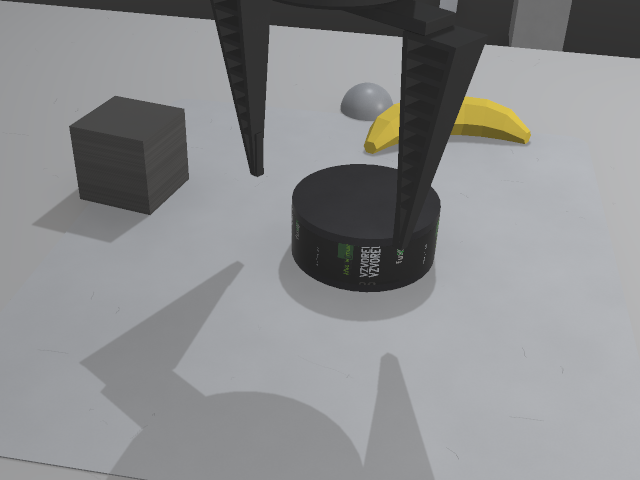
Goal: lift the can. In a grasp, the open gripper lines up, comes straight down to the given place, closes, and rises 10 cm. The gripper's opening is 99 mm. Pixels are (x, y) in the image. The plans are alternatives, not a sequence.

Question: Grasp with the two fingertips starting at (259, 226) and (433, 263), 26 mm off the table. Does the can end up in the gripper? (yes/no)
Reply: no

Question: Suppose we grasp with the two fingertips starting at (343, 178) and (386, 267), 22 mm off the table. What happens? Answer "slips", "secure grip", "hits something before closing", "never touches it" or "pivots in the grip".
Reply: secure grip

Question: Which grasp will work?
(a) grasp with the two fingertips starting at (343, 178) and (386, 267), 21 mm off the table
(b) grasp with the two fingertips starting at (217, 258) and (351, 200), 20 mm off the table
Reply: (a)
